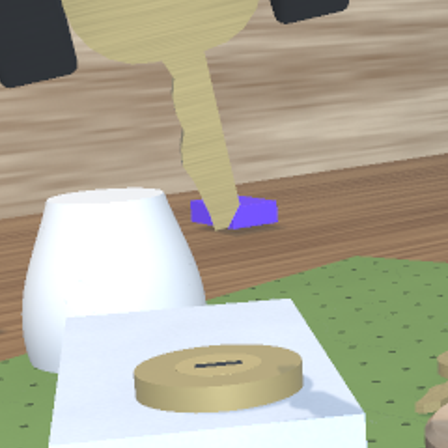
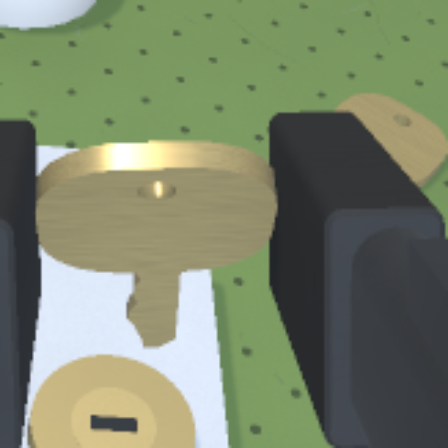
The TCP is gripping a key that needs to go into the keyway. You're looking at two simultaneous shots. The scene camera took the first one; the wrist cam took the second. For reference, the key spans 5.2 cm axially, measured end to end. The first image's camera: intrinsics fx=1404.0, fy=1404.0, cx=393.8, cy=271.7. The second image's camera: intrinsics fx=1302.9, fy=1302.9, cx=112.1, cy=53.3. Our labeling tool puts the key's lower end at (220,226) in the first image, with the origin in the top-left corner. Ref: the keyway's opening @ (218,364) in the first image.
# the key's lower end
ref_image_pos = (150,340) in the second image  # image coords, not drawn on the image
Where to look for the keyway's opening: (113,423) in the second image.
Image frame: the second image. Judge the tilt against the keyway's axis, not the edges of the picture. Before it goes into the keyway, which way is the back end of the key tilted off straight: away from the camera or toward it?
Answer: The back end is tilted 19° toward the camera.
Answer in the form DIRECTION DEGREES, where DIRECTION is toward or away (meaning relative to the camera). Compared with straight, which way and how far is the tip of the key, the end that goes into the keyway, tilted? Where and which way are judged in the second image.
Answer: away 19
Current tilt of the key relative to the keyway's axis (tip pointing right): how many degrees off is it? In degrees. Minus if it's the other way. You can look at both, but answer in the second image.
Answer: 5
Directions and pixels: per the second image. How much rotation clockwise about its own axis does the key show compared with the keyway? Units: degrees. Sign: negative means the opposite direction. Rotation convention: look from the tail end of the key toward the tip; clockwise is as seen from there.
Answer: -1
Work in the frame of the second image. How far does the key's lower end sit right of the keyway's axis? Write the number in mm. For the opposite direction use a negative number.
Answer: 1.8
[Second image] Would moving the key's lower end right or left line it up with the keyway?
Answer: left
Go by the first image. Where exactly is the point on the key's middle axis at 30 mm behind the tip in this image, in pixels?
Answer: (172,25)
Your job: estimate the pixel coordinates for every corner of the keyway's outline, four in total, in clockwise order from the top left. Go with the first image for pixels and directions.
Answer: (193,364), (241,360), (242,364), (194,368)
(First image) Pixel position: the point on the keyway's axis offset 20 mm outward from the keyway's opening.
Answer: (208,227)
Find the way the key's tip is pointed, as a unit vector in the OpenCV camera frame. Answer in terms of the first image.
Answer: [0.15, 0.86, 0.49]
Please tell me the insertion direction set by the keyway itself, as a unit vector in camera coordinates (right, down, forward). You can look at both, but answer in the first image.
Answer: [0.05, 0.98, 0.19]
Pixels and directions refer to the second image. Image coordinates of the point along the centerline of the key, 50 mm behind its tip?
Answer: (156,164)
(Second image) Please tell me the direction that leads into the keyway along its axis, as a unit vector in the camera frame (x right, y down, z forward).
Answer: [-0.16, 0.76, 0.63]
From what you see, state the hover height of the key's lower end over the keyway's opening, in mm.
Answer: 20.2 mm
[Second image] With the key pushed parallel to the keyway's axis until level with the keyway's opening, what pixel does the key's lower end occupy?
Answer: (125,427)
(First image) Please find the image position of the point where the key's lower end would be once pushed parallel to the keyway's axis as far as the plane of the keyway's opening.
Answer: (230,363)
